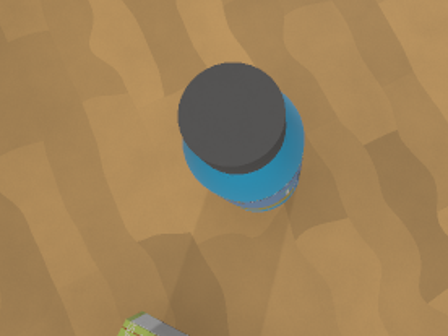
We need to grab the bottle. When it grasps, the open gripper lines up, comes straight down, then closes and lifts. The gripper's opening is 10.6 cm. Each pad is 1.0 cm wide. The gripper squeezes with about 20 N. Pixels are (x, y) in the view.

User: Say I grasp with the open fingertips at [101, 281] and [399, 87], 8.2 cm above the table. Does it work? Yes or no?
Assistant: No
